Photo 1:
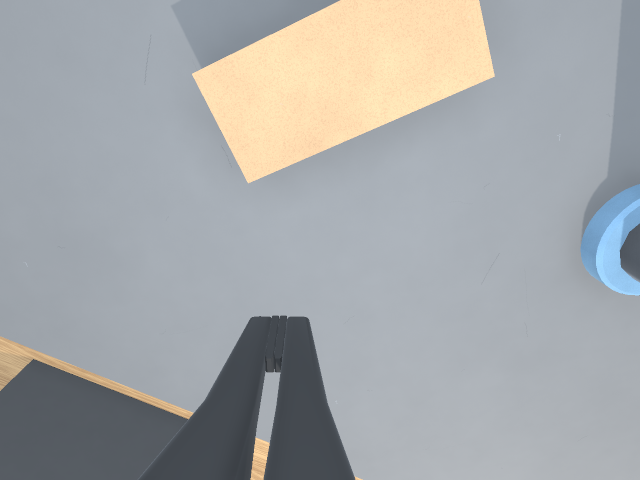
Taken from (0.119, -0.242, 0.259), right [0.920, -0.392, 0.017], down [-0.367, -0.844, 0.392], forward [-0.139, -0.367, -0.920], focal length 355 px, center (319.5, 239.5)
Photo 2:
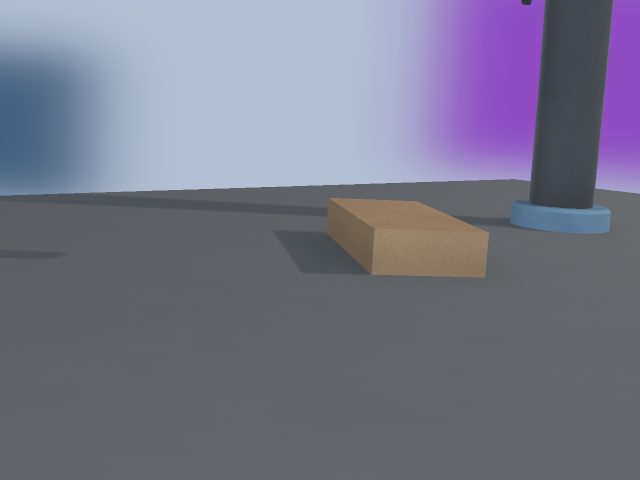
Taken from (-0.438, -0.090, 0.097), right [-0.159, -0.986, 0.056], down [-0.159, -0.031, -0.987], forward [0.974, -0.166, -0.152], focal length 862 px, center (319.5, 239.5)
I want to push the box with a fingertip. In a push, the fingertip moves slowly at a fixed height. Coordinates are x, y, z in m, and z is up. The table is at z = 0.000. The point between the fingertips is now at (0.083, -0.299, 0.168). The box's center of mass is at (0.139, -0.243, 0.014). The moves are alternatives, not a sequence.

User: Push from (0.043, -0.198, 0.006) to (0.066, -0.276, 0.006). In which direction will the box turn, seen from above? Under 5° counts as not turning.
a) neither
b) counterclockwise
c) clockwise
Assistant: b

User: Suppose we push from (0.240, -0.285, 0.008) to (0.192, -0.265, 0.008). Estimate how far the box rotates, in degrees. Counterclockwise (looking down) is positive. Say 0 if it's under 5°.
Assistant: 0

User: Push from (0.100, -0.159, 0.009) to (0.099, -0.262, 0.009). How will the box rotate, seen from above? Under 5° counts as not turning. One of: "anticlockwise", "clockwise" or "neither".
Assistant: anticlockwise

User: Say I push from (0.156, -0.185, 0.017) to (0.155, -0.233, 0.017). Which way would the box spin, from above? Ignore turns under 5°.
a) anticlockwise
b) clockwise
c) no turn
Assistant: b

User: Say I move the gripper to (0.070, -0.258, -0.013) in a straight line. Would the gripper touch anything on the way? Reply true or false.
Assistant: true

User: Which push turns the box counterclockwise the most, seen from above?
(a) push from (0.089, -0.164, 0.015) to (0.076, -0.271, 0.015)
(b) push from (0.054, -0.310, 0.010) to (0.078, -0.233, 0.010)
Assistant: (a)

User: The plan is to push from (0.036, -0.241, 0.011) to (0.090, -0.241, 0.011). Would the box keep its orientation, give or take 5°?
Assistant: Yes

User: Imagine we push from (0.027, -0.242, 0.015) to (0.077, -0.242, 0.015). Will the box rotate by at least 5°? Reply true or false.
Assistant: false

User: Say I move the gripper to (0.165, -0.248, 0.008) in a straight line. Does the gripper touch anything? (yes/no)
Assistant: yes

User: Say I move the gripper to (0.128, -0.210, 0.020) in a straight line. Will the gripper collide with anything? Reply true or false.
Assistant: true

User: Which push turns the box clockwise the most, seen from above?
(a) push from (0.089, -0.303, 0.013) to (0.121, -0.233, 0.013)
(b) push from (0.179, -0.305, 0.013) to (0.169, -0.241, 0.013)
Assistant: (a)

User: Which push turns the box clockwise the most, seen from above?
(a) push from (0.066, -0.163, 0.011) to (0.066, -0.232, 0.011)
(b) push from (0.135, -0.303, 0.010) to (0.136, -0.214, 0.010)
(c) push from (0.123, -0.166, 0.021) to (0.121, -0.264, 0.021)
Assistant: (b)
